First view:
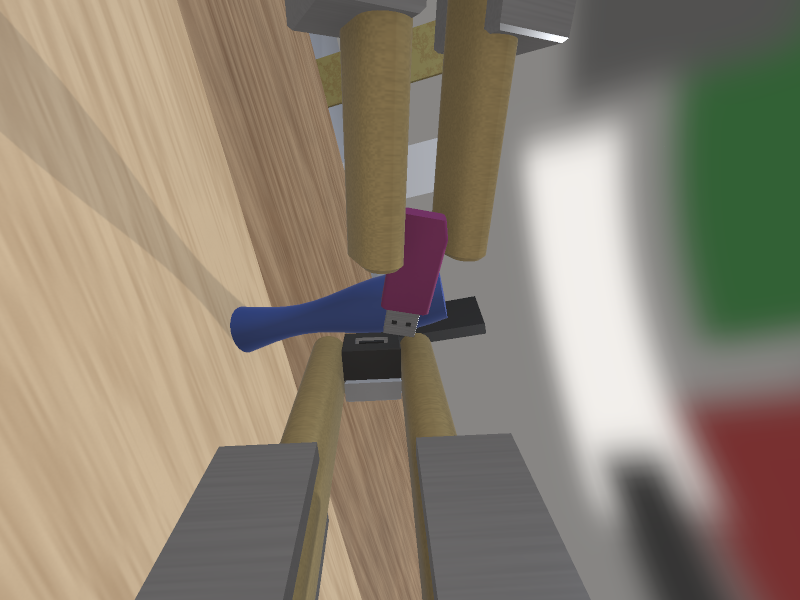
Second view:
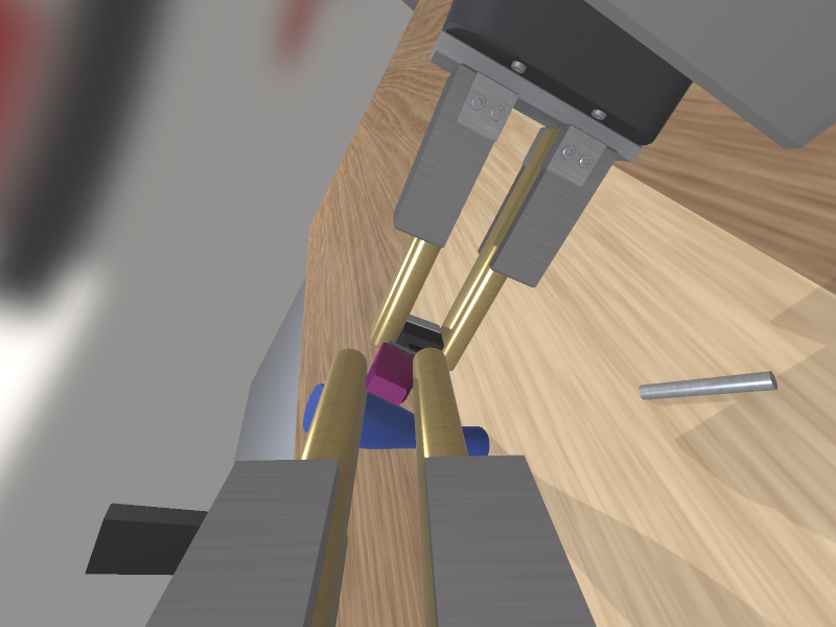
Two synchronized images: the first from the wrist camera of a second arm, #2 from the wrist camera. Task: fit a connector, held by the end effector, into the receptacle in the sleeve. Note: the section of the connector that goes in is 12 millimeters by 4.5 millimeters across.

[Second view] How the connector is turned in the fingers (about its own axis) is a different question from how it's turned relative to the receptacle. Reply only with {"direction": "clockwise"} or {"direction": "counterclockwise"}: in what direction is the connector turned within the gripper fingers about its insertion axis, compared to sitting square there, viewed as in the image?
{"direction": "clockwise"}
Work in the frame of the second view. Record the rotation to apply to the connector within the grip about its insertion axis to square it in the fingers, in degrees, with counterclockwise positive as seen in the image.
+27°
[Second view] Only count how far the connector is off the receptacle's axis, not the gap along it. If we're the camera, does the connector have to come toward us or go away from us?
away from us
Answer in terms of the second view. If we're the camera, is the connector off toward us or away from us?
toward us
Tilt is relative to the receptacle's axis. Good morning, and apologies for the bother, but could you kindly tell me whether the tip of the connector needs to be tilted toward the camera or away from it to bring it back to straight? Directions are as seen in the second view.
Toward
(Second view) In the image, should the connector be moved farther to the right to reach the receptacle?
Yes
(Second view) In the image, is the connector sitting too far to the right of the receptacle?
No
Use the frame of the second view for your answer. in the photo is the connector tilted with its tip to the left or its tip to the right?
right
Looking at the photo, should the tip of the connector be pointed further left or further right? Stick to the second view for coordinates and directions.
It should be pointed further left.
